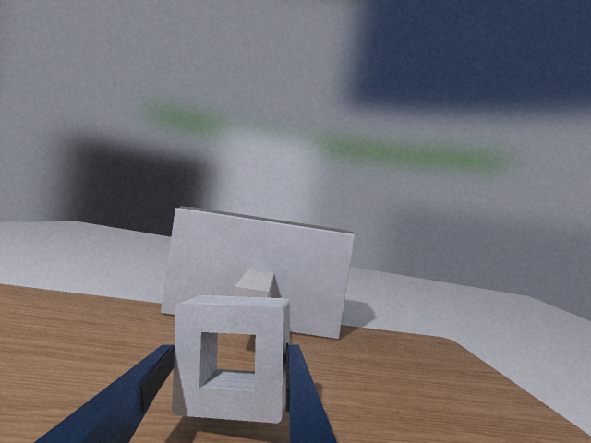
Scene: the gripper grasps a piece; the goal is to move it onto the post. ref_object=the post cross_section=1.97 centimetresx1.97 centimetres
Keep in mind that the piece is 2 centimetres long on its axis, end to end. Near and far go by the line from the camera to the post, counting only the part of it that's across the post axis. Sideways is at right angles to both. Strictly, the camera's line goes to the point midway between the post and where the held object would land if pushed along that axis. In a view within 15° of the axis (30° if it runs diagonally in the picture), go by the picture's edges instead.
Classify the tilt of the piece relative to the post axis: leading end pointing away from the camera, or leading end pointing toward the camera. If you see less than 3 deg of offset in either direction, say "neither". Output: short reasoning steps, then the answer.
If it were straight, the piece would be seen about 23° from end-on
It's seen about 22° from end-on
Its tail end leans 23 - 22 = 1° toward the camera, so its leading end points away from the camera
=> neither
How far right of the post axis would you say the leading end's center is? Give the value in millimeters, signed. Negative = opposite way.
4.1
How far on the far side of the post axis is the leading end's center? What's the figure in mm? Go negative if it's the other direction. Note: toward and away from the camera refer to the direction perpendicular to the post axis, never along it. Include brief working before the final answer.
Leading end at [241, 345], post at [249, 305]
Gap along the axis ≈ 49.4 mm
Pushed straight on, it lands at [253, 312]
Its miss has a component of 5.1 px away from the camera
Scale that way ≈ 1.71 px/mm
Offset = 5.1 / 1.71 = 3.0 mm
=> 3.0
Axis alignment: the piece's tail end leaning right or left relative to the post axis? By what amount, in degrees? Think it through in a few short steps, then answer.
Leading end at [241, 345]
20 mm back along its center line: [227, 361]
If it were straight, that would be at [233, 365]
The difference has a component of 6.9 px left
At about 2.61 px/mm, that's 6.9 / 2.61 = 2.6 mm
Its tail end leans asin(2.6 / 20) = 7° that way, so its leading end points right
=> 7 deg left
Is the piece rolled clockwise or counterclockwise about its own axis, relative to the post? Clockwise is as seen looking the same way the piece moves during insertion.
Counterclockwise
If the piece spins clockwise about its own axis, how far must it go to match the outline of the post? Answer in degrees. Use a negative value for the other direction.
8
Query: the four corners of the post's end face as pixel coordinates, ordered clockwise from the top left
[234, 286], [268, 291], [263, 324], [229, 319]
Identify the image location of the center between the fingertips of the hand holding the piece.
[231, 352]
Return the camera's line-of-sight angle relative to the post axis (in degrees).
17
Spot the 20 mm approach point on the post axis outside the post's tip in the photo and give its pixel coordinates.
[244, 315]
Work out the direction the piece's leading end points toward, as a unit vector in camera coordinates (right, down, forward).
[0.10, 0.05, 0.99]
